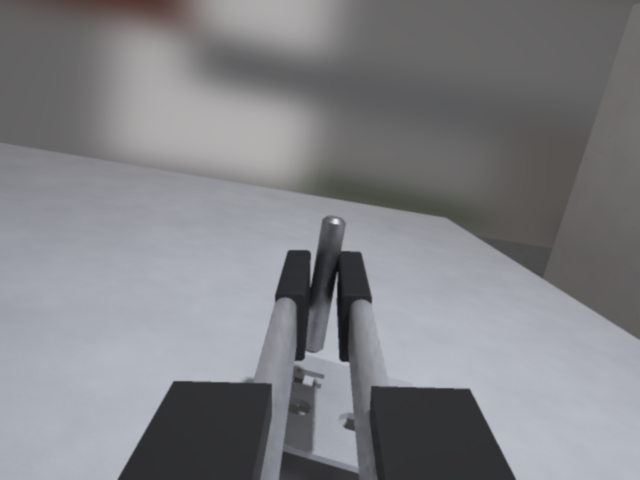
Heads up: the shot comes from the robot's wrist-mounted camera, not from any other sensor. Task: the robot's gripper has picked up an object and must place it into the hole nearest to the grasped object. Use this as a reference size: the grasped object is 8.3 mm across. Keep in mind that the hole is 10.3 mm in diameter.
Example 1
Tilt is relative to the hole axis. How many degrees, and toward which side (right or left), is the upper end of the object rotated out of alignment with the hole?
2° to the left
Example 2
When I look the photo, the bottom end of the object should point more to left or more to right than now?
left
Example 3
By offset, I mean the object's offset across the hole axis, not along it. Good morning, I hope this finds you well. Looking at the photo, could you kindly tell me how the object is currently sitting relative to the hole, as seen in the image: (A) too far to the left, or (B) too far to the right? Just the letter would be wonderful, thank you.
B
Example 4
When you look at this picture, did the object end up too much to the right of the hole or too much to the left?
right
